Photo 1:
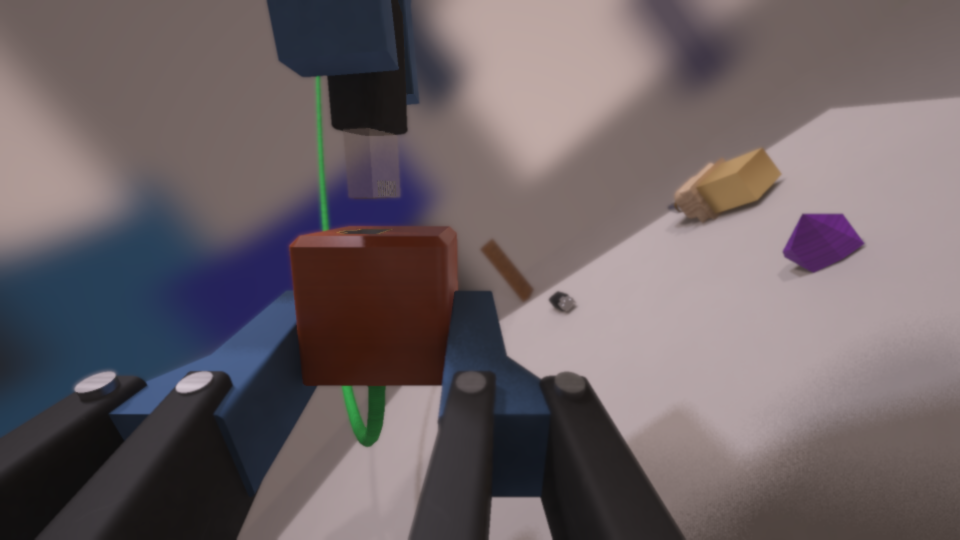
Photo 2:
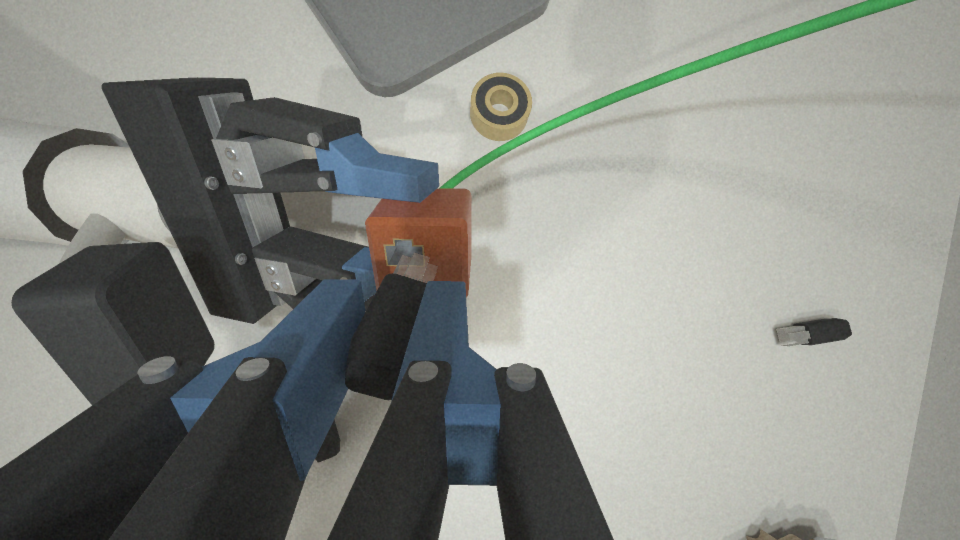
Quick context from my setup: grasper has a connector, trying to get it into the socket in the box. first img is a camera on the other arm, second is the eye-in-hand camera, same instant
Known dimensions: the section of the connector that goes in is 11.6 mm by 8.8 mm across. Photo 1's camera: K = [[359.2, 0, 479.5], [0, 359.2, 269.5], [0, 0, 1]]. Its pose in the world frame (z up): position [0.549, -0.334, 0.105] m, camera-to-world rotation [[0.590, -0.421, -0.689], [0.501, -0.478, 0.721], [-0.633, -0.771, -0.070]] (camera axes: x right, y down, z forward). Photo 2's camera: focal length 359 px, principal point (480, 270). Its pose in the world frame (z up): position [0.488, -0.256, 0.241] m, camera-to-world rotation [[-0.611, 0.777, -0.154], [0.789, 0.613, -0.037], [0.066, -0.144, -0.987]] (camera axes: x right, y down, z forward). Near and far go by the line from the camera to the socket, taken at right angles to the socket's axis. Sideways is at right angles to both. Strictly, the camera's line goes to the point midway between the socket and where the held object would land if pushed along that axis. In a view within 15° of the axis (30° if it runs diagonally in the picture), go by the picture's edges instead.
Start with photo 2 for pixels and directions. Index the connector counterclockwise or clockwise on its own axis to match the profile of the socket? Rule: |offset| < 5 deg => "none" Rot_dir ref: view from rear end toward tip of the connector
Counterclockwise
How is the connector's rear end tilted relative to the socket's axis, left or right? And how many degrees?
Left, 1.9 deg
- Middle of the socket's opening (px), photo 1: (368, 231)
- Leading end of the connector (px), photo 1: (375, 198)
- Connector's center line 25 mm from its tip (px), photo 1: (368, 83)
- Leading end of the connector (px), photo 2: (417, 268)
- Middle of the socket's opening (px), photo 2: (404, 255)
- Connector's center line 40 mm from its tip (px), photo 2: (381, 360)
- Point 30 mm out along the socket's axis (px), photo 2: (382, 310)
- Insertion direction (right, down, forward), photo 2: [0.02, -0.52, 0.86]
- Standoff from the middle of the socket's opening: 7.5 mm
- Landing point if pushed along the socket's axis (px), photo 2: (421, 257)
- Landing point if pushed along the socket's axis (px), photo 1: (377, 229)
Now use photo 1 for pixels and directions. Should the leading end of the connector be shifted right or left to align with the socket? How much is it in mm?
Left, 2.1 mm
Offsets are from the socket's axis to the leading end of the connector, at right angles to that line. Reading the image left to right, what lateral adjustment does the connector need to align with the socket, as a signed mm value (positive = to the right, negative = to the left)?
-2.1 mm
